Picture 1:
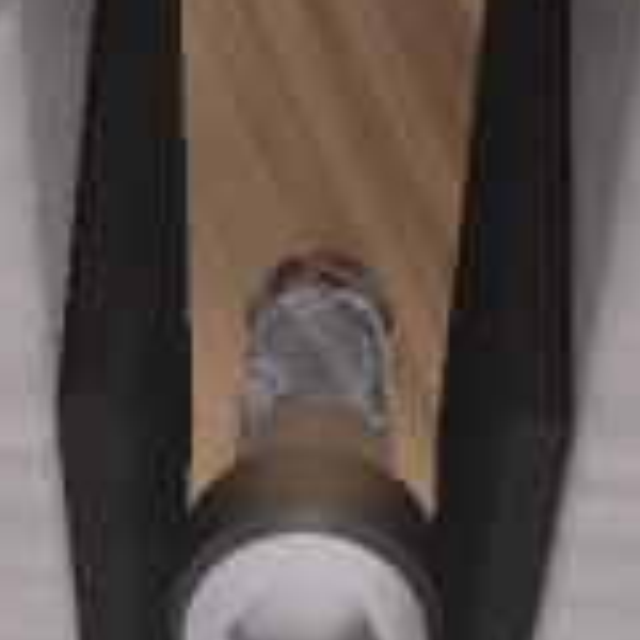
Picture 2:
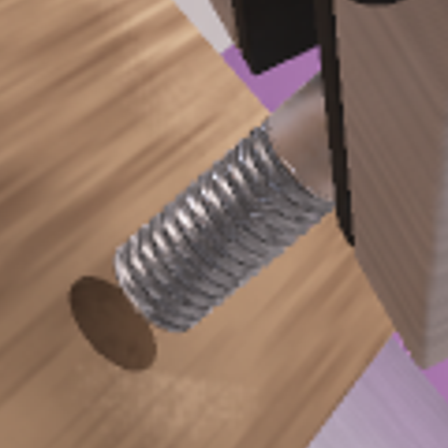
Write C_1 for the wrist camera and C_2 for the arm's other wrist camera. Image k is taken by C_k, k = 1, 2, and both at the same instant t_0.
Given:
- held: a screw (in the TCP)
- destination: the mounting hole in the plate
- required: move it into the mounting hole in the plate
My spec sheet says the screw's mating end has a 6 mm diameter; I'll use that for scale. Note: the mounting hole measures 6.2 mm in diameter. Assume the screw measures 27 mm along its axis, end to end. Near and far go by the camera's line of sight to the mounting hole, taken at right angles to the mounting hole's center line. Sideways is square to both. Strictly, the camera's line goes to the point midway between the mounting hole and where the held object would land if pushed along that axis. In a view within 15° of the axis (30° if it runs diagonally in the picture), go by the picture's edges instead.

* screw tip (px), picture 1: [317, 349]
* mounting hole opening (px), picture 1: [319, 320]
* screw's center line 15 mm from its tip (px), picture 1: [311, 499]
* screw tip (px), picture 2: [152, 290]
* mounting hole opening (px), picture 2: [113, 323]
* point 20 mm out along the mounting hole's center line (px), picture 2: [373, 102]
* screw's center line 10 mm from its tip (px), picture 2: [279, 181]
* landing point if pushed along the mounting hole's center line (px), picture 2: [113, 323]
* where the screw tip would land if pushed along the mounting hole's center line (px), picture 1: [319, 320]
